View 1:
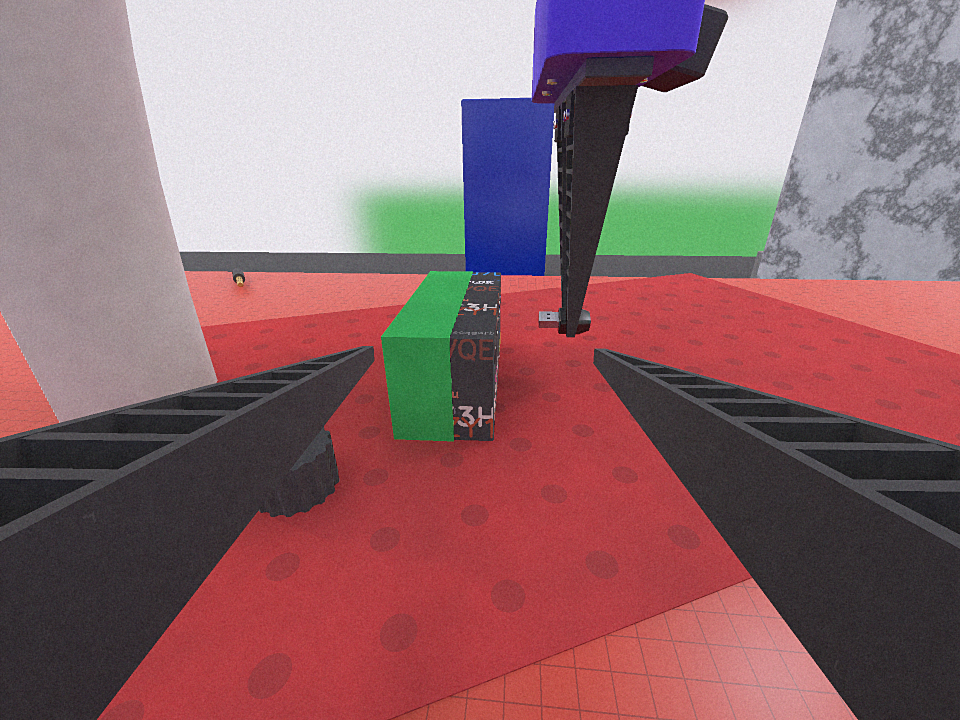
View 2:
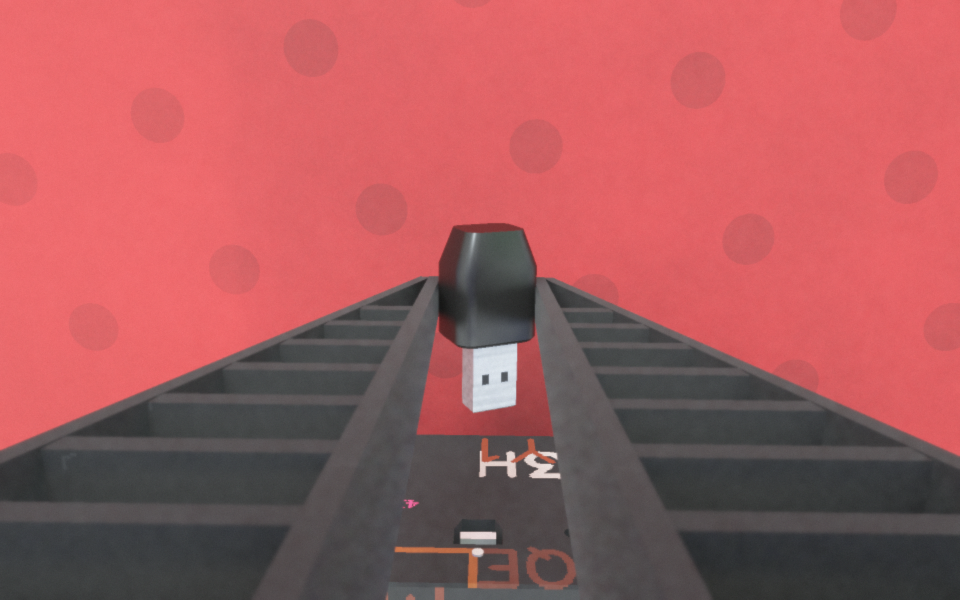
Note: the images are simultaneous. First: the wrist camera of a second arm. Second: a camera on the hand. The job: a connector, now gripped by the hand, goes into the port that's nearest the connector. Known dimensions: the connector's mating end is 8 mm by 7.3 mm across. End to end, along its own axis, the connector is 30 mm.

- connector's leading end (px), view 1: [538, 320]
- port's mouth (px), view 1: [498, 317]
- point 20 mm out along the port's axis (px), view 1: [531, 318]
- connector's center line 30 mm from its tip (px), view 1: [588, 321]
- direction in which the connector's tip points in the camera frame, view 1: [-1.00, -0.02, 0.07]
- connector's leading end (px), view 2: [485, 402]
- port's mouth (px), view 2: [478, 531]
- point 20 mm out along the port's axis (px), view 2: [479, 429]
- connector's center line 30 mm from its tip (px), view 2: [487, 230]
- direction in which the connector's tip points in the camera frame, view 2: [-0.01, 0.97, 0.25]
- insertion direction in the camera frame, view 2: [-0.01, 0.97, 0.25]
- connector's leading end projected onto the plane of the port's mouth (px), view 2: [483, 528]
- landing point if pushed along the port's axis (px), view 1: [498, 319]

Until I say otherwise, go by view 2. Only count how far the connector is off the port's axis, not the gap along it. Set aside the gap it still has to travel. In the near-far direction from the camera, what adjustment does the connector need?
Move it nearer the camera.

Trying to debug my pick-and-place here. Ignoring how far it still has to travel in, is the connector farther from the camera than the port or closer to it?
Farther

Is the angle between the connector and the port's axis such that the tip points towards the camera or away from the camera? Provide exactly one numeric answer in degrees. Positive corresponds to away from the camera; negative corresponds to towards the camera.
0

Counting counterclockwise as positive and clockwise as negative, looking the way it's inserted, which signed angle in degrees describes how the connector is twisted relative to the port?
25°

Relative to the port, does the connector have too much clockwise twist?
No.
